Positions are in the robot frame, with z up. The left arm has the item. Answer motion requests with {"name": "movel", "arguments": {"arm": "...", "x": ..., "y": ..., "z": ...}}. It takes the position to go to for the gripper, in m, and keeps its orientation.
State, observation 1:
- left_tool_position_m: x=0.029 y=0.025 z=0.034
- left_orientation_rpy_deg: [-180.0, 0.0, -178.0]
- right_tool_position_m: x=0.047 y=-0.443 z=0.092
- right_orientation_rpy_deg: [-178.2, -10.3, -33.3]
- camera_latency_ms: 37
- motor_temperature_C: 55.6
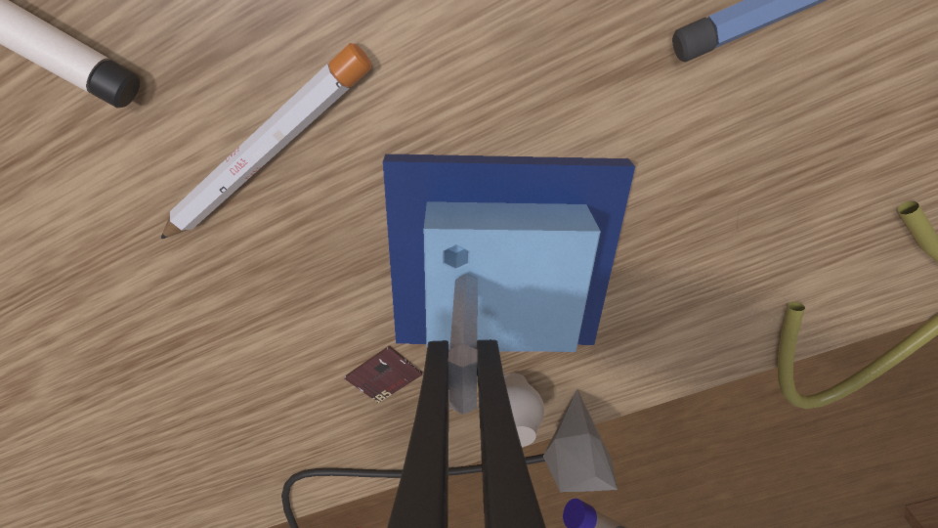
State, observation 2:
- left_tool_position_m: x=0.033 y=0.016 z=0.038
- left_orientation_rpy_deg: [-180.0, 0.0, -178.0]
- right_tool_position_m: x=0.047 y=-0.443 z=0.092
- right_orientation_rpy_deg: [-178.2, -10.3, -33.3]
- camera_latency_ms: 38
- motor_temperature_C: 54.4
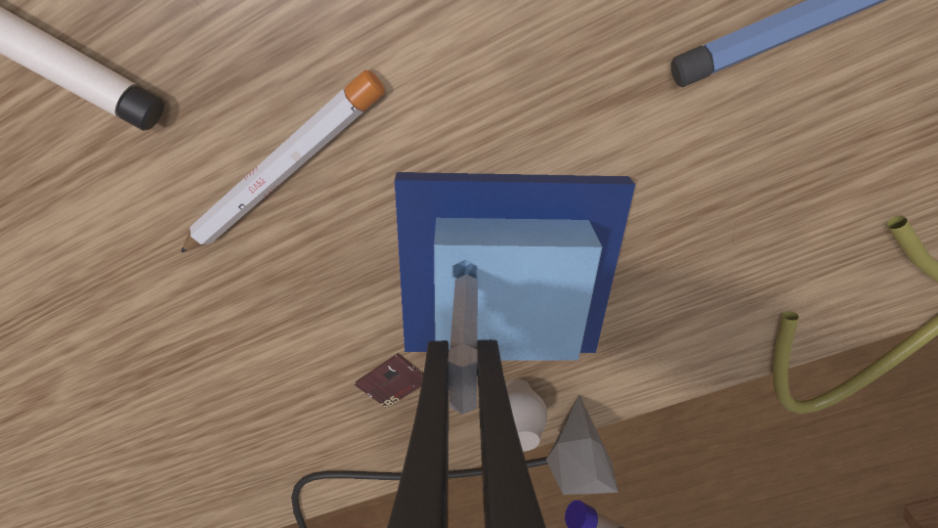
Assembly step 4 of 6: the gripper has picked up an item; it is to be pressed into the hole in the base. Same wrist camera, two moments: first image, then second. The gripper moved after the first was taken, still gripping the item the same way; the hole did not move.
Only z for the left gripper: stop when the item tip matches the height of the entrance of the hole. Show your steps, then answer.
Now at x=0.033 y=0.016 z=0.038
Move by x=0.000 y=0.000 z=-0.007
x: 0.033 + 0.000 = 0.033
y: 0.016 + 0.000 = 0.016
z: 0.038 - 0.007 = 0.031
So: {"name": "movel", "arguments": {"arm": "left", "x": 0.033, "y": 0.016, "z": 0.031}}
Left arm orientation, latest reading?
[-180.0, 0.0, -178.0]
